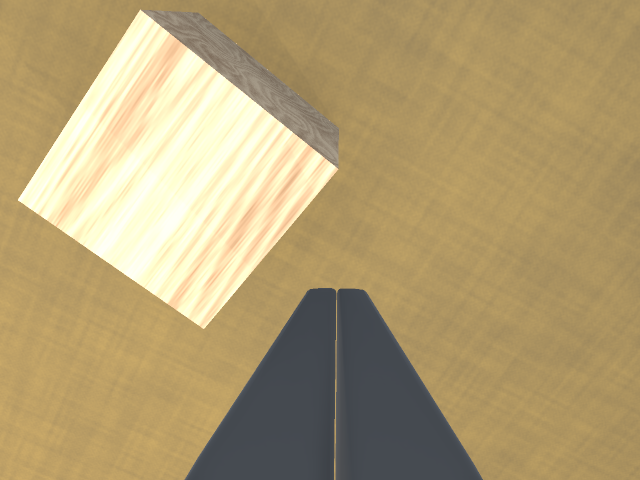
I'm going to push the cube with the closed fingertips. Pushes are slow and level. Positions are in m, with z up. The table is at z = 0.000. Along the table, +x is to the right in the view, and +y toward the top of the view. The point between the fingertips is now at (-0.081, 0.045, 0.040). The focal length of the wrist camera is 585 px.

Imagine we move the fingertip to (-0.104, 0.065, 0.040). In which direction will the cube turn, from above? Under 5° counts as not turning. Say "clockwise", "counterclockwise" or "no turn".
no turn
